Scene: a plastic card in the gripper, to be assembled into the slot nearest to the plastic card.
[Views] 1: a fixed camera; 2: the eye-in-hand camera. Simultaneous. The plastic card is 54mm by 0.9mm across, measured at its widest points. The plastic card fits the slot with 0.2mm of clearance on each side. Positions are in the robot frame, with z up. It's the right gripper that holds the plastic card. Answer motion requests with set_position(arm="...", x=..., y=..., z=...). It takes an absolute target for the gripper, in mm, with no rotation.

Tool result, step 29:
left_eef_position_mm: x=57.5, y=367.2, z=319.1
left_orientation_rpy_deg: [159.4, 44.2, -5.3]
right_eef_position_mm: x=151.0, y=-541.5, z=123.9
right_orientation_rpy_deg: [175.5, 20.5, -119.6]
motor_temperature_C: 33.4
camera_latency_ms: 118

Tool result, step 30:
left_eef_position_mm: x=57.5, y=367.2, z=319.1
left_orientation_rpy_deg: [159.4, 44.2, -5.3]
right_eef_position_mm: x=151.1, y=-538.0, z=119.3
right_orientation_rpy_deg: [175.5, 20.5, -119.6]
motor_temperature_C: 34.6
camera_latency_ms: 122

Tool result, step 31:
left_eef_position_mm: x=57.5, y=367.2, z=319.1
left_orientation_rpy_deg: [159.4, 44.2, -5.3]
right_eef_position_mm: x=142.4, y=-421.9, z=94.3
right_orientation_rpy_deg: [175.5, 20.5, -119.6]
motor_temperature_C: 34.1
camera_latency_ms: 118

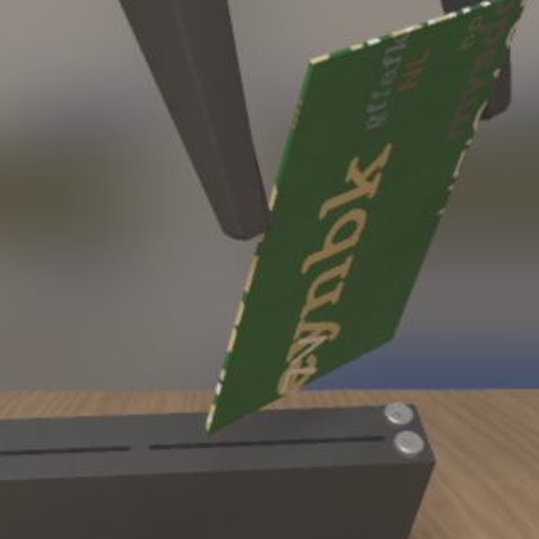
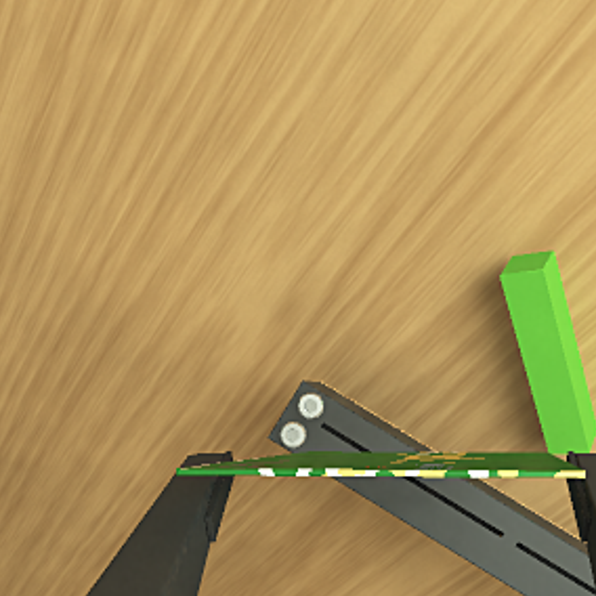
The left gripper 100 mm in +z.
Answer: set_position(arm="left", x=57.5, y=367.2, z=419.1)
